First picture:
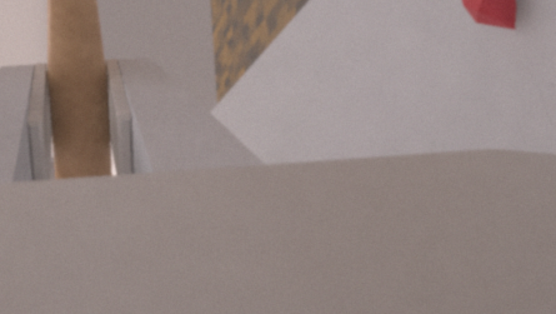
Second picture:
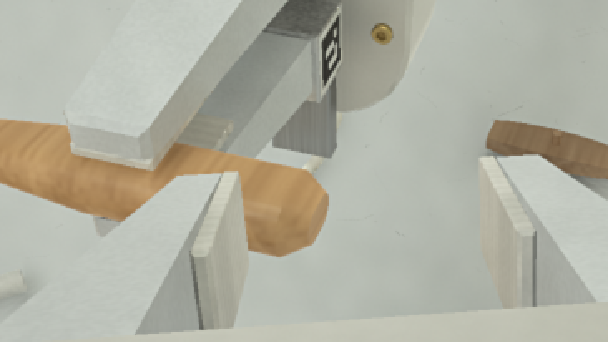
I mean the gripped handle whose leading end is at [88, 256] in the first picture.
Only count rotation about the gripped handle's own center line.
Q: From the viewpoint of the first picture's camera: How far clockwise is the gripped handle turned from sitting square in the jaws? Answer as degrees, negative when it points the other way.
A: -4

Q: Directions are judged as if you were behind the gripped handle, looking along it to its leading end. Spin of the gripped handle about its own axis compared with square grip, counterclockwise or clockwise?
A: counterclockwise

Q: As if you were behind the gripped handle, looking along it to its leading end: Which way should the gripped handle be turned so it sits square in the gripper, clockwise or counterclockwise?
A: clockwise
